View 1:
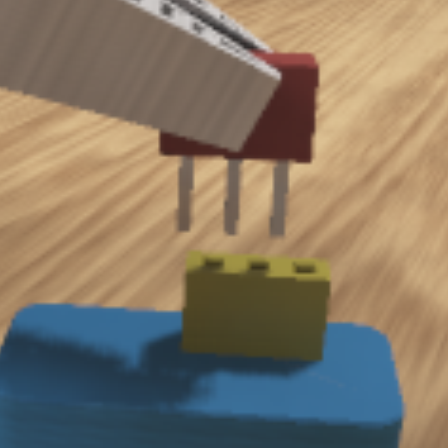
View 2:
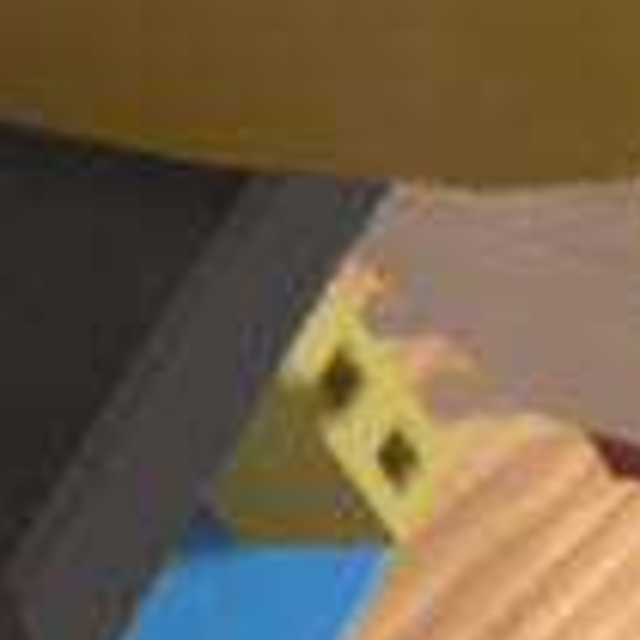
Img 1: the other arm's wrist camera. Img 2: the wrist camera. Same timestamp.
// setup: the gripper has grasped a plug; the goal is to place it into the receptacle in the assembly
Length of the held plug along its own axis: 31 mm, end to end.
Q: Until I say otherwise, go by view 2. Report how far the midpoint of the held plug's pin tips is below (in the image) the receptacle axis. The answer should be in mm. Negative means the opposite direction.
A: -4.1
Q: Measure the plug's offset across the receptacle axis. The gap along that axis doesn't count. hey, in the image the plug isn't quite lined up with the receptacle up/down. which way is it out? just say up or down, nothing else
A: up
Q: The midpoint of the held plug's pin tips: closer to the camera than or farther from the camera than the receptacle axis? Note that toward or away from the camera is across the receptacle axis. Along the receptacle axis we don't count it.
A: closer
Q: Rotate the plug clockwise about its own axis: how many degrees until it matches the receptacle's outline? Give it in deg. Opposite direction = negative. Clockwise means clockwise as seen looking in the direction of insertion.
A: +1.9
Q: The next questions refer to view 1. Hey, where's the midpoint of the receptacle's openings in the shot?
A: [258, 265]
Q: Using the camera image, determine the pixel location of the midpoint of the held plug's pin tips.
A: [230, 231]
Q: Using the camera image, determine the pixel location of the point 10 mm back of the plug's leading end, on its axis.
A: [233, 176]
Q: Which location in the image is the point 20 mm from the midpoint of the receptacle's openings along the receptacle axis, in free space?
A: [266, 155]
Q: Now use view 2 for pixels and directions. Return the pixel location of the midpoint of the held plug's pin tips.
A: [372, 315]
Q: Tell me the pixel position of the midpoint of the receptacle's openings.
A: [344, 379]
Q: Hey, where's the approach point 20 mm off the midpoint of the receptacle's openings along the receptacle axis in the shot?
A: [582, 359]
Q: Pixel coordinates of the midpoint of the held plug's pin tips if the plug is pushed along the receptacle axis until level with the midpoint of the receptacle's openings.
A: [308, 322]
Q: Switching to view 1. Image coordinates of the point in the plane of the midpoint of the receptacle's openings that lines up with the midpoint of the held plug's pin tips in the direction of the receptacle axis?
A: [228, 262]
